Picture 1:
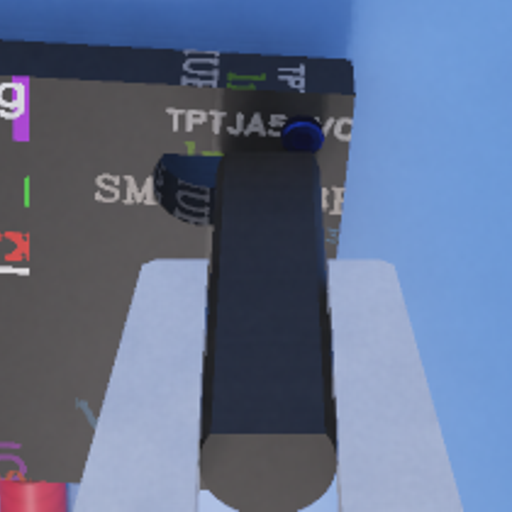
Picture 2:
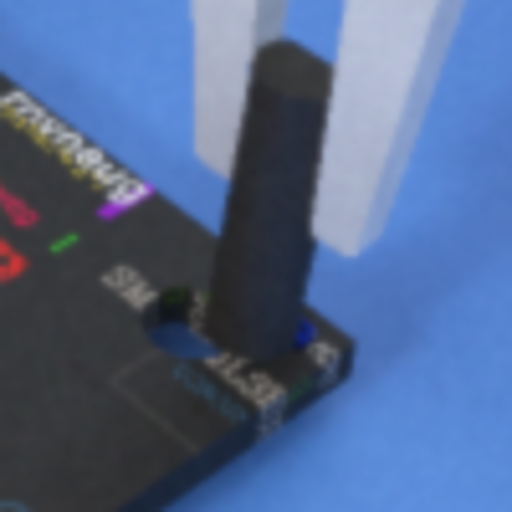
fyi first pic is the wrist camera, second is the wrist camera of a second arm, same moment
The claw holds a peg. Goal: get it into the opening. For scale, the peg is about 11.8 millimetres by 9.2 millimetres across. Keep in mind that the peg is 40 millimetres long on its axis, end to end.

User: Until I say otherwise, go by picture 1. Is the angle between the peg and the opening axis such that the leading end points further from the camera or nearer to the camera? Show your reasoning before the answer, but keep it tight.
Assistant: If it were straight, the peg would be seen about 41° from end-on
It's seen about 36° from end-on
Its back end leans 41 - 36 = 5° nearer to the camera, so its leading end points further from the camera
Answer: Further
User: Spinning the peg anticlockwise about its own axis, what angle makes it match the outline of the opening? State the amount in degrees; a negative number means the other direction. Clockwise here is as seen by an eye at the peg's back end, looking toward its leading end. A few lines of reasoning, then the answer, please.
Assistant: Across its leading end, its midline runs from [216, 177] to [320, 177]
Matched to the opening, that would run from [216, 174] to [320, 180]
So it's rolled about 4° anticlockwise
Answer: -4
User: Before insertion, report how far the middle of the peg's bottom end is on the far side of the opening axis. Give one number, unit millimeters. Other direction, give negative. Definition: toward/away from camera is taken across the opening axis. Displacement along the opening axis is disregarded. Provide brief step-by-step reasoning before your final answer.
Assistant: Picture 1: leading end at [268, 177], opening at [207, 182]
Picture 2: leading end at [249, 328], opening at [192, 321]
Let g be the gap along the axis, d the offset away from picture 1's camera, and s the offset to the right in picture 1
s ≈ 6.8 mm
In picture 1 it looks -0.9 mm out along the axis: 0.65 g + 0.76 d - 0.02 s = -0.9
In picture 2 it looks 0.0 mm out along the axis: 0.7 g - 0.56 d - 0.44 s = 0.0
Solving: g = 2.1 mm, d = -2.8 mm
Answer: -2.8
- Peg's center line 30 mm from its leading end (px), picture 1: [268, 377]
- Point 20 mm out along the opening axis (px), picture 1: [199, 317]
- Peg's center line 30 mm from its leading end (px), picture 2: [289, 137]
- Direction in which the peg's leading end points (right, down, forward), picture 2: [-0.15, 0.78, 0.61]
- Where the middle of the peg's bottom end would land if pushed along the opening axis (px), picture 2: [248, 340]
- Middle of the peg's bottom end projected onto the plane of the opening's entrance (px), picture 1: [268, 165]
